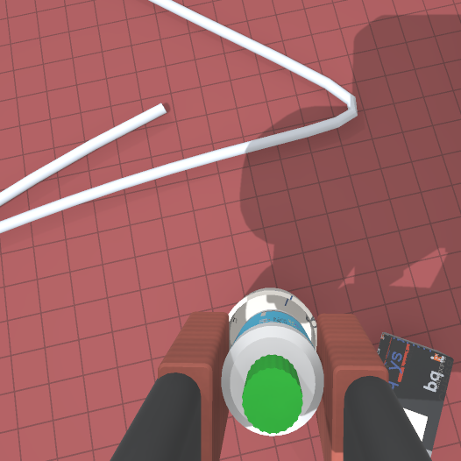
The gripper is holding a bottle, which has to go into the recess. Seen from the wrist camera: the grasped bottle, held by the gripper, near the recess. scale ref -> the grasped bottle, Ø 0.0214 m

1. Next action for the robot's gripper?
It's lined up and straight, so push it straight in.
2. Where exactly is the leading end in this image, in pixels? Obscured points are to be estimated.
(272, 344)
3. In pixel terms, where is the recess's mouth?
(270, 341)
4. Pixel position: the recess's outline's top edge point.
(270, 294)
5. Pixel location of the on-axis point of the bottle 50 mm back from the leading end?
(272, 391)
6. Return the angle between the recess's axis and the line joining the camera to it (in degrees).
8.9°
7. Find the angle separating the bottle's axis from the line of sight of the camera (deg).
9.4°
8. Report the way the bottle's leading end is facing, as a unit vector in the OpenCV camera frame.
[0.01, 0.19, 0.98]
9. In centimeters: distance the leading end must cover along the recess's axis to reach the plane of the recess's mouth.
Unclear when looking along the axis: roughly 0.60 to 2.20 cm. A look from the side would help.
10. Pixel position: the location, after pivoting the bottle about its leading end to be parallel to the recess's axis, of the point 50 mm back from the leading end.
(272, 391)
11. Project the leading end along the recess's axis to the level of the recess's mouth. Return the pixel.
(272, 338)
